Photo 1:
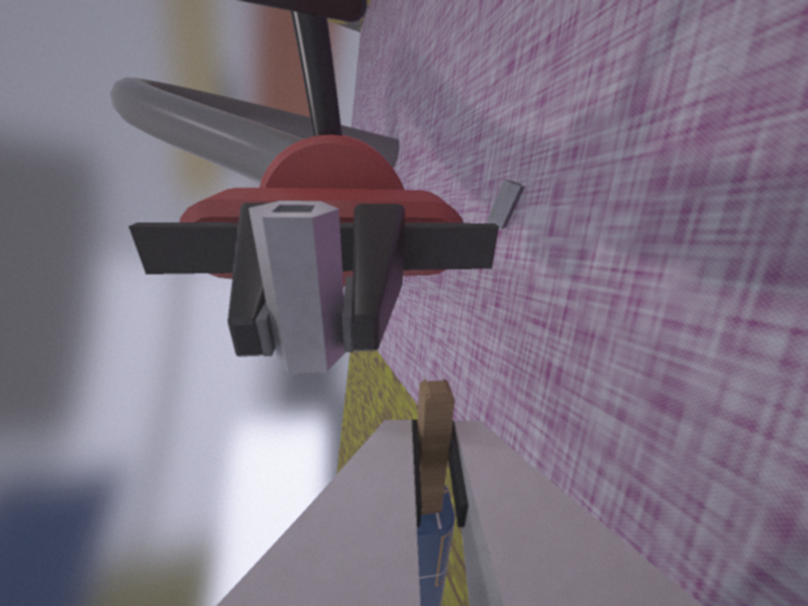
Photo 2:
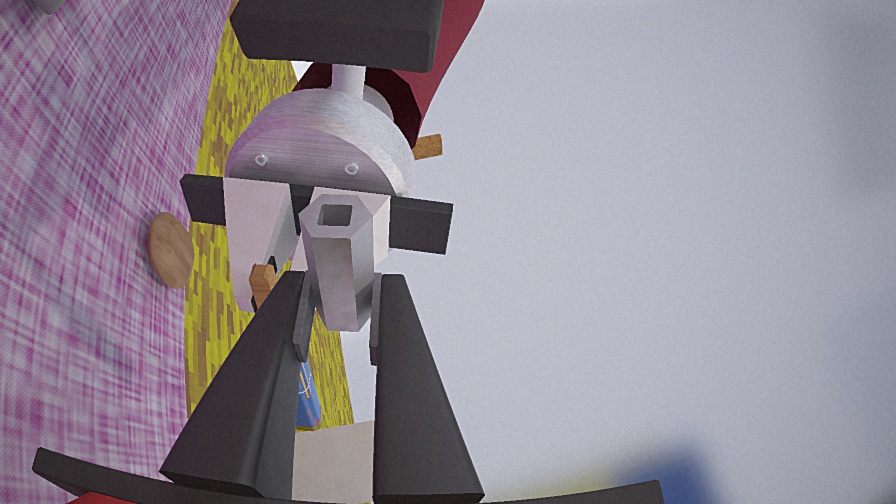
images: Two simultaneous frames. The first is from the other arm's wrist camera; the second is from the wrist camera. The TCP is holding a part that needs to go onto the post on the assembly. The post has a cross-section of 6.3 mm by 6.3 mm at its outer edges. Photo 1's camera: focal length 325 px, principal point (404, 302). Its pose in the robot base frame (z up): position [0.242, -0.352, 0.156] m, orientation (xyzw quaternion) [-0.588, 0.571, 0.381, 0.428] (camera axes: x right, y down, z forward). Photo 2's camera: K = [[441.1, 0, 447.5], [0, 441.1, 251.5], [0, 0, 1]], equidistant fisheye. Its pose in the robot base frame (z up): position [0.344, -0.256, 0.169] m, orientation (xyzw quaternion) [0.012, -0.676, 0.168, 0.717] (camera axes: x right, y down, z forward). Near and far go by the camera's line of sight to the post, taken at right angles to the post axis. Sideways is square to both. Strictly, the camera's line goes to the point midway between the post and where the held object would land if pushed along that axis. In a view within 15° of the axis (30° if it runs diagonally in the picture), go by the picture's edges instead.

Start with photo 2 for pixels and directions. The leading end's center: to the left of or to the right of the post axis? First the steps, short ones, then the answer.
Leading end at (345, 310), post at (260, 269)
Gap along the axis ≈ 0.3 mm
Pushed straight on, it lands at (345, 311)
Its miss has a component of 75.7 px to the right
Scale that way ≈ 3.62 px/mm
Offset = 75.7 / 3.62 = 20.9 mm
So: Right
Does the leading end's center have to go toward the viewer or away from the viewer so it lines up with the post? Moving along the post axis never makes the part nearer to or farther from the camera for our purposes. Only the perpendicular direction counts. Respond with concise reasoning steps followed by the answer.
Photo 2: leading end at (345, 310), post at (260, 269)
Photo 1: leading end at (312, 354), post at (437, 386)
Let g be the gap along the axis, d the offset away from photo 2's camera, and s the offset to the right in photo 2
s ≈ 20.9 mm
In photo 2 it looks -16.1 mm out along the axis: 0.7 g + 0.71 d - 0.08 s = -16.1
In photo 1 it looks 3.9 mm out along the axis: 0.74 g - 0.56 d - 0.37 s = 3.9
Solving: g = 0.2 mm, d = -20.5 mm
So: Away
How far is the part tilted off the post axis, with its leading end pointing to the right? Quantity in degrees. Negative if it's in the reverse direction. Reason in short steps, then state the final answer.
Leading end at (345, 310)
30 mm back along its center line: (336, 224)
If it were straight, that would be at (338, 223)
The difference has a component of 2.6 px to the left
At about 4.69 px/mm, that's 2.6 / 4.69 = 0.6 mm
Its rear end leans asin(0.6 / 30) = 1° that way, so its leading end points to the right
So: 1
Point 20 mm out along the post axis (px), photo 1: (444, 299)
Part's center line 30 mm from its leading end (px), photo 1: (296, 222)
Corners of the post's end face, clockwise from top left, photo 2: (253, 262), (270, 263), (266, 276), (249, 275)
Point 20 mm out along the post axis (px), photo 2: (246, 216)
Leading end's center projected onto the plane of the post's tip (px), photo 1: (312, 355)
